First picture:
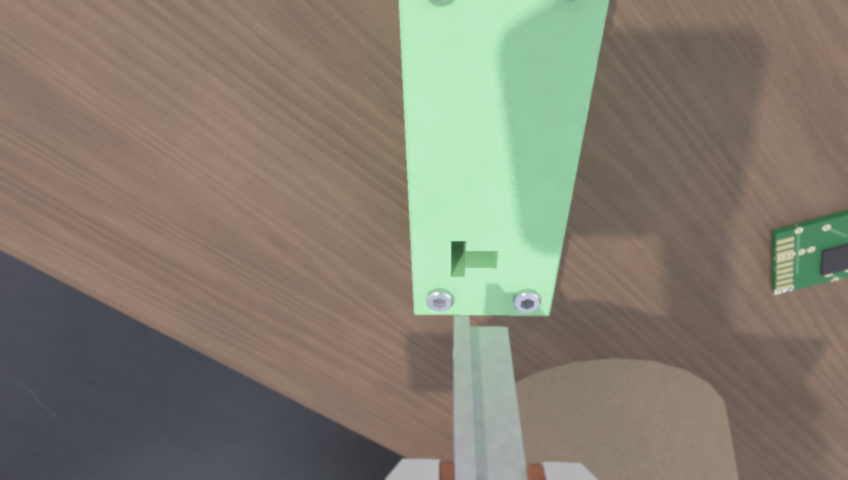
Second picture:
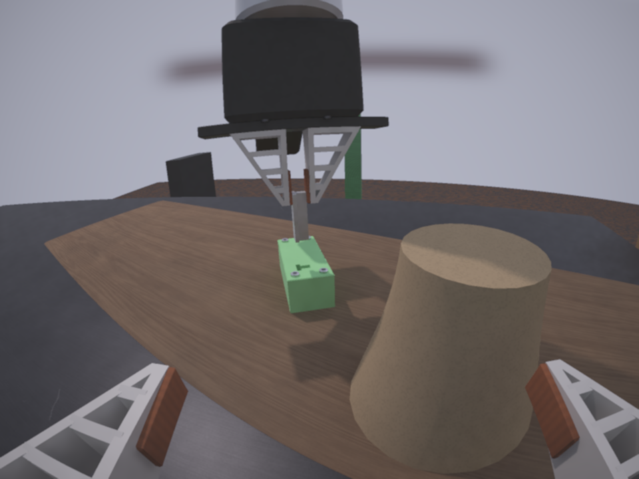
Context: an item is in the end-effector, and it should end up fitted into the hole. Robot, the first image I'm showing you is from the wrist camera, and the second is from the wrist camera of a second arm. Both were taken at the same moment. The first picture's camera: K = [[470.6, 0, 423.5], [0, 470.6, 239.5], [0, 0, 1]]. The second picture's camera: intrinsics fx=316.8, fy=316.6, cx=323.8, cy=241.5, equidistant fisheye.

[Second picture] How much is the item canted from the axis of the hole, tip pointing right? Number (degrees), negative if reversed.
0
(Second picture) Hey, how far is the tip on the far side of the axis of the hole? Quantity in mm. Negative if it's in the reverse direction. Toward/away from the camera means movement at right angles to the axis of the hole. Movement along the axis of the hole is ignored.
-0.2
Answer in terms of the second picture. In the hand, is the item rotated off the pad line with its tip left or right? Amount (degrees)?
0°
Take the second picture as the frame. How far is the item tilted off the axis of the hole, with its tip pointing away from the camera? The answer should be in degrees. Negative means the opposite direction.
0
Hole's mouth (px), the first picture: (474, 259)
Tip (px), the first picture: (479, 333)
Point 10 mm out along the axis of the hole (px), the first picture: (476, 294)
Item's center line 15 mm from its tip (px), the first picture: (485, 415)
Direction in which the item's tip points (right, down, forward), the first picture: [0.05, -0.59, 0.80]
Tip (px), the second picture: (301, 239)
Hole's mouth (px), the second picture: (303, 266)
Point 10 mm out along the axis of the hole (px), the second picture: (302, 252)
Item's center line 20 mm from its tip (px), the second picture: (299, 208)
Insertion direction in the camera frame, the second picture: [0.03, 0.93, 0.37]
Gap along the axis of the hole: 18.9 mm
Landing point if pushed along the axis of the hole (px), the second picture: (303, 267)
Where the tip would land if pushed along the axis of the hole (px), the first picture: (474, 260)
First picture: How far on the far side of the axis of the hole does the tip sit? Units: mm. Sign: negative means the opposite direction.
+0.2
